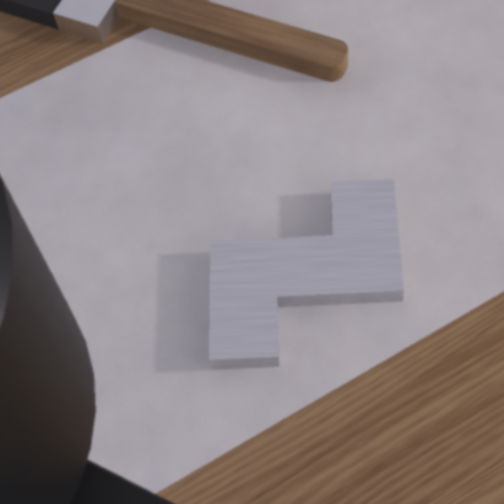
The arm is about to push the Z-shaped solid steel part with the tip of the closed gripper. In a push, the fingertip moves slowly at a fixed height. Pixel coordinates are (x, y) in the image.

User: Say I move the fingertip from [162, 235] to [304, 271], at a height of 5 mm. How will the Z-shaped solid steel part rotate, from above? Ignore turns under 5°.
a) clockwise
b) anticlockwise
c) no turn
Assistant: c
